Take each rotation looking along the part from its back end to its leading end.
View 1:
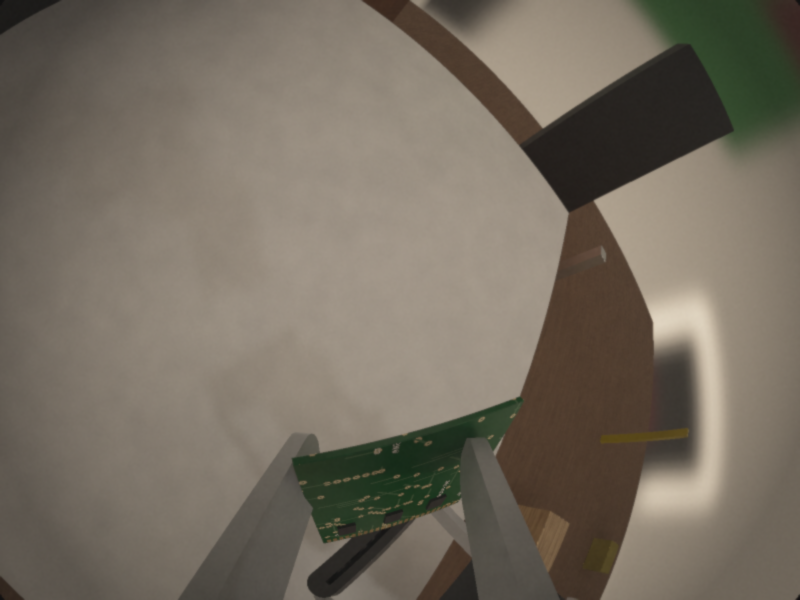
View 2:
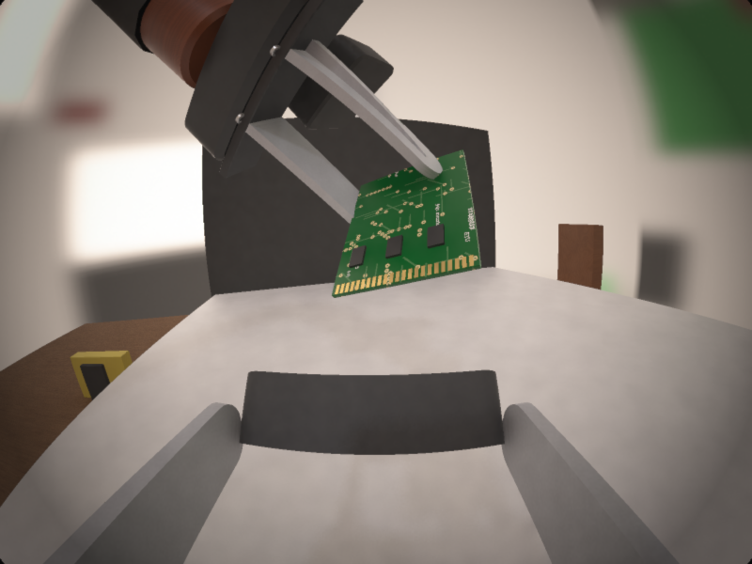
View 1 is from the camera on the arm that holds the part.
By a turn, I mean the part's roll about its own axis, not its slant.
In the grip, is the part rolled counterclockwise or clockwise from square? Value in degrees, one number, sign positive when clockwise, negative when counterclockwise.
-23
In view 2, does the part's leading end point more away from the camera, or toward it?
toward
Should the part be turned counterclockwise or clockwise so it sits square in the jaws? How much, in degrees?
clockwise, 23°
